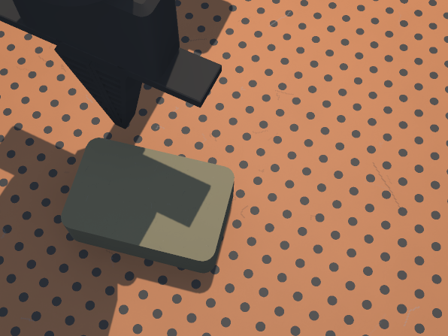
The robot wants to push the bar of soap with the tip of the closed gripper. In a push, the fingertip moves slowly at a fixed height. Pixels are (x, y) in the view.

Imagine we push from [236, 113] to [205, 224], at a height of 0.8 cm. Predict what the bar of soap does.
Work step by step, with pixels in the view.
In the view, it goes mostly down.
The center of mass is at [150, 204].
The push's line passes right of the center of mass.
Pushing down, right of the center of mass, turns it clockwise.
Answer: It slides, and turns clockwise by about 30° (seen from above).
